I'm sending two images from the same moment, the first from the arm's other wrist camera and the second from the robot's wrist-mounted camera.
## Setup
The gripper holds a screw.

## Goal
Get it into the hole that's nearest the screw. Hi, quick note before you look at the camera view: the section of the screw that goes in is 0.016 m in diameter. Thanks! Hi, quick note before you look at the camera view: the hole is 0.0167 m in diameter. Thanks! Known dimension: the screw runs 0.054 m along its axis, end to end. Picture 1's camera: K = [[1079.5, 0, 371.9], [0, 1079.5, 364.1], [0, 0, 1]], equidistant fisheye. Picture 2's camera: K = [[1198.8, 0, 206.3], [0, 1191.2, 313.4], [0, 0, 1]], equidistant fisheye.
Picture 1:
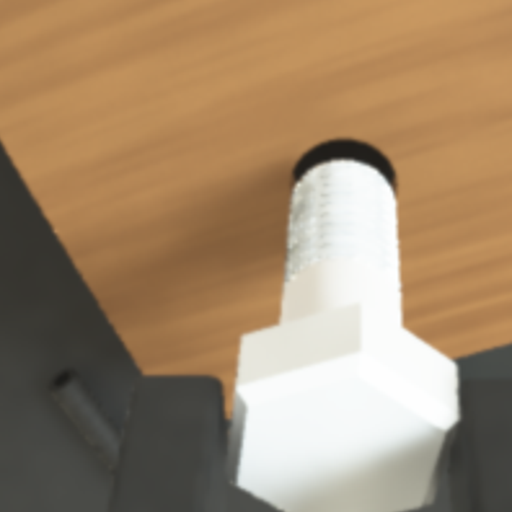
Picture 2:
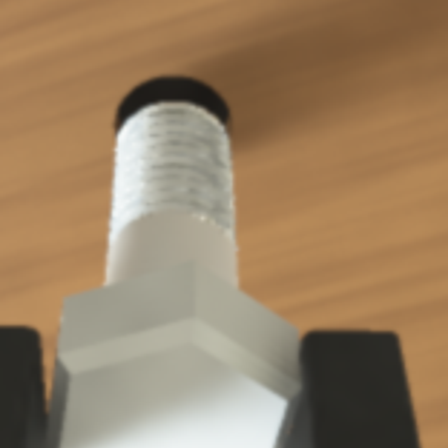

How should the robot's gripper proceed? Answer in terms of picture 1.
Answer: It's lined up and straight, so push it straight in.
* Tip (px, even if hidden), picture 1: [342, 203]
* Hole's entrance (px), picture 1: [343, 185]
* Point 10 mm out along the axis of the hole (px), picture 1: [343, 220]
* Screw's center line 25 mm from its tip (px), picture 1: [341, 303]
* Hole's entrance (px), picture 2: [173, 126]
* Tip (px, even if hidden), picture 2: [173, 148]
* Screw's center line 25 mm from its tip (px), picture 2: [172, 259]
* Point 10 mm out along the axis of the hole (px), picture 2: [172, 165]
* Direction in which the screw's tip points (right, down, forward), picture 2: [-0.01, -0.65, 0.76]
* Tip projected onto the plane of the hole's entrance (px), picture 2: [174, 127]
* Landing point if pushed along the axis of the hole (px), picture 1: [342, 184]
